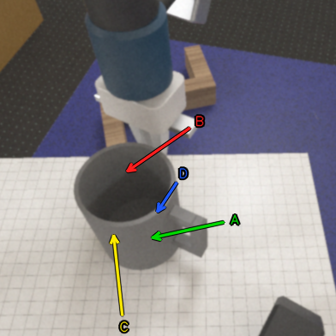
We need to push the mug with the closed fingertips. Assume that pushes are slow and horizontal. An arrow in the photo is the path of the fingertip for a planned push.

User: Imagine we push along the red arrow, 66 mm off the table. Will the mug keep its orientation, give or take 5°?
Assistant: No
